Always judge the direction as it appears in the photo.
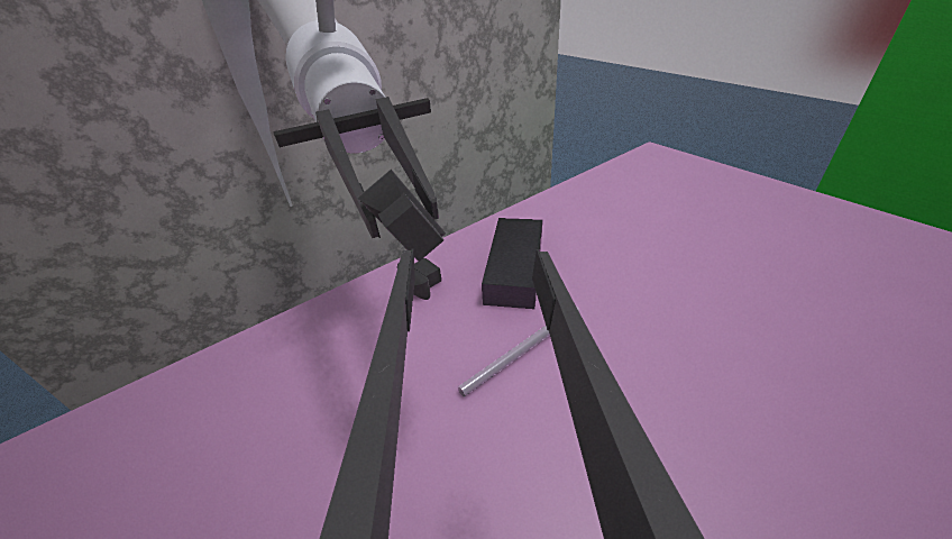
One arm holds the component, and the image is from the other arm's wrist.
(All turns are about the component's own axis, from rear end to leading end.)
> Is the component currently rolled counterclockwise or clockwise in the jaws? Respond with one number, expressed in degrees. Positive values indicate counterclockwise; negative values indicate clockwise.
26
